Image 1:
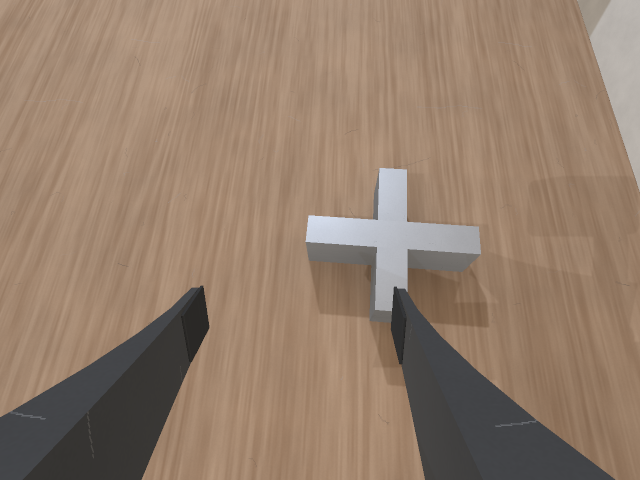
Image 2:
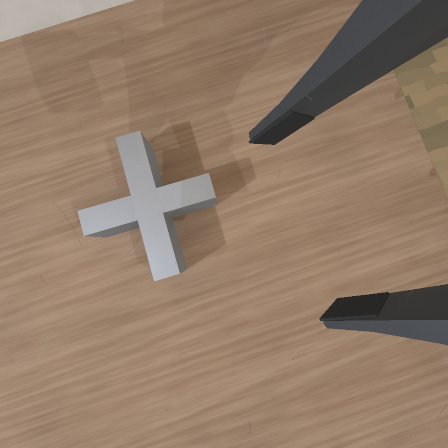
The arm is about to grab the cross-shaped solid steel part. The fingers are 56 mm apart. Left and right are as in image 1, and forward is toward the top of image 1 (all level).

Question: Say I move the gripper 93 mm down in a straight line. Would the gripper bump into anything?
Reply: No
